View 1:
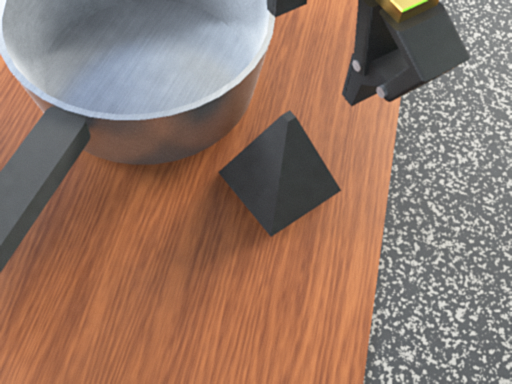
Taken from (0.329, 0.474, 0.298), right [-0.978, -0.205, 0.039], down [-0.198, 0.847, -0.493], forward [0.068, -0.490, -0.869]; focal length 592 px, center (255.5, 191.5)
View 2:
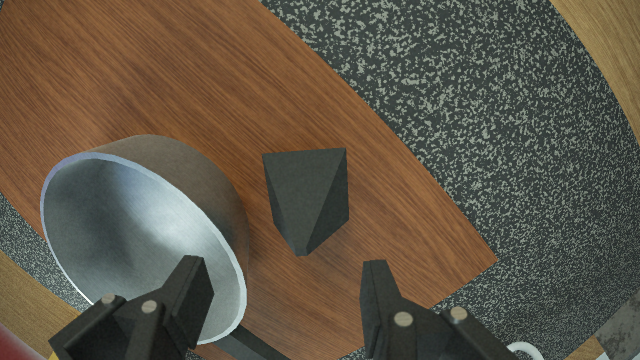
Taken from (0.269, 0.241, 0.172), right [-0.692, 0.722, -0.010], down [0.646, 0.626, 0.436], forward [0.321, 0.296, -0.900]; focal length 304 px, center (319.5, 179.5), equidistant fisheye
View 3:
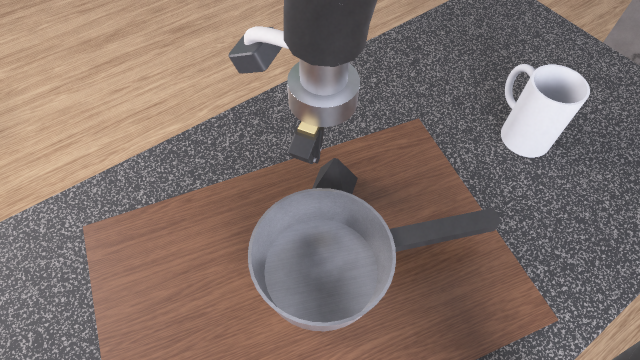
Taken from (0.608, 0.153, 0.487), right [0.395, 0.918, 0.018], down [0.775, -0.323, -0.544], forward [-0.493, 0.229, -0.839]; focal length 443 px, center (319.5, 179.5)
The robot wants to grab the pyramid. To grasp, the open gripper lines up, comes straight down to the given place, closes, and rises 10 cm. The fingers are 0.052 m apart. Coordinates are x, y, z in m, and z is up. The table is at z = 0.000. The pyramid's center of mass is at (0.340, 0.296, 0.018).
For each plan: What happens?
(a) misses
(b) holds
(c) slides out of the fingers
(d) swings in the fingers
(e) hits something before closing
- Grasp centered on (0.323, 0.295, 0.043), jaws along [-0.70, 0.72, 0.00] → b
